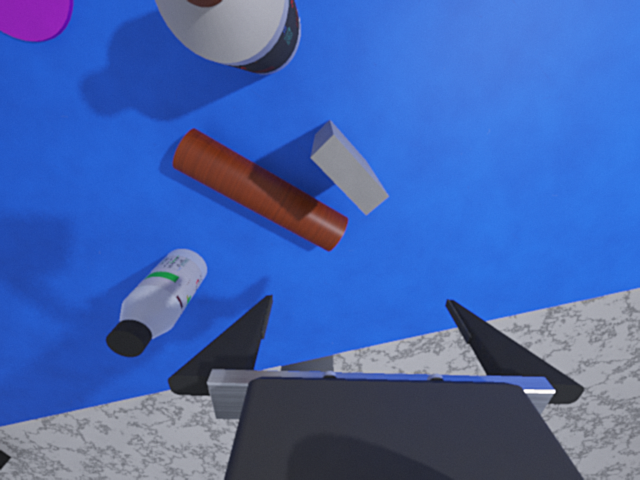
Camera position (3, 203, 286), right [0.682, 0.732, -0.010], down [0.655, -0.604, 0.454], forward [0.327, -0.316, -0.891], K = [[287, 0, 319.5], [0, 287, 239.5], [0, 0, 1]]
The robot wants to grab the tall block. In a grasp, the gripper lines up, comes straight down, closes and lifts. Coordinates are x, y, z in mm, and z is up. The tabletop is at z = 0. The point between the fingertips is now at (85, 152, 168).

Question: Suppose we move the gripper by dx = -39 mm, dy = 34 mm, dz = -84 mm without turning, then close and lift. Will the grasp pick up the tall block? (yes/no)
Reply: yes

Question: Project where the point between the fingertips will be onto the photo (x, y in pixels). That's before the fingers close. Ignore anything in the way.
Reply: (348, 163)

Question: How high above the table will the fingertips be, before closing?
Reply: 84 mm
